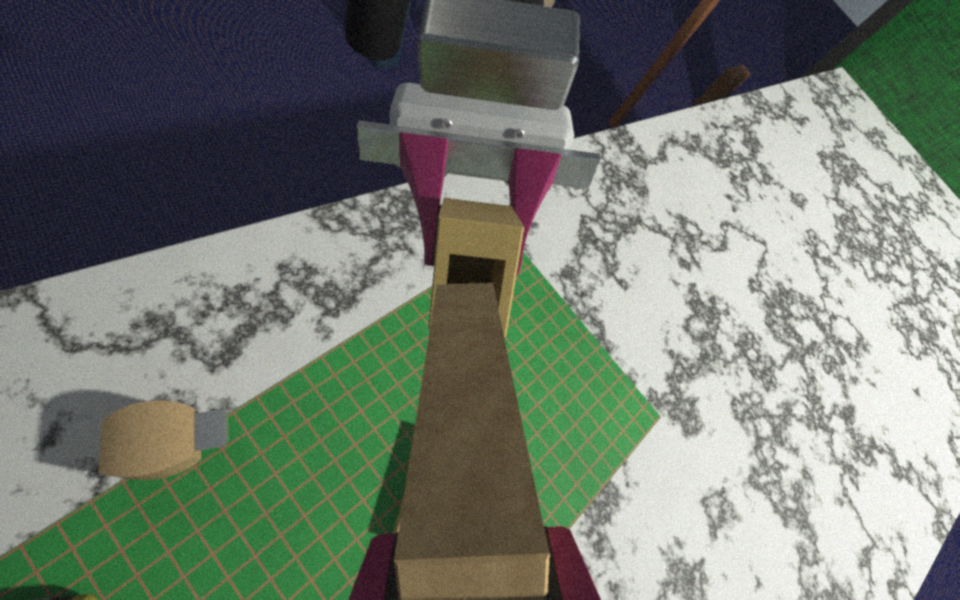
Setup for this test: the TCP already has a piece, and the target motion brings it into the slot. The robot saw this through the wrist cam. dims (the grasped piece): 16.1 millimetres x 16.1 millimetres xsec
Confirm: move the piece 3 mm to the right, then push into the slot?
No. Twist the piece 8° clockwise, as seen from its tail end. Then make that move, and slide it straight in.

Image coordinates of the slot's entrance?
(474, 283)

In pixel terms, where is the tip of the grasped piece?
(465, 309)

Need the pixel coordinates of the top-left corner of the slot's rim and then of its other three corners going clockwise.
(449, 253), (506, 260), (498, 312), (443, 306)

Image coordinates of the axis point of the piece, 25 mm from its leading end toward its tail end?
(466, 348)

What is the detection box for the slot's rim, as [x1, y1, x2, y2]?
[443, 253, 506, 312]

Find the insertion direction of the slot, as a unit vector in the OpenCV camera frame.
[-0.04, -0.36, 0.93]

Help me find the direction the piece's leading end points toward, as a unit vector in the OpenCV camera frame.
[-0.04, -0.36, 0.93]

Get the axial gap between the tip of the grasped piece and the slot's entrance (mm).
24

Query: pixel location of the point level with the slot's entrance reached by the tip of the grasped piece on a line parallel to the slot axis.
(465, 283)

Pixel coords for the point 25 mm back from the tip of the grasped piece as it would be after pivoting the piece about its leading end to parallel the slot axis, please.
(466, 348)
